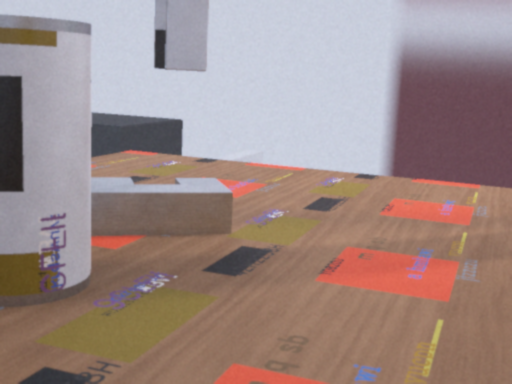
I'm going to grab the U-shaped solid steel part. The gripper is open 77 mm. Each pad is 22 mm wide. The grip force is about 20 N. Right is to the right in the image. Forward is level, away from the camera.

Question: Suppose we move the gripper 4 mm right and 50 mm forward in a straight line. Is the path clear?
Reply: Yes.
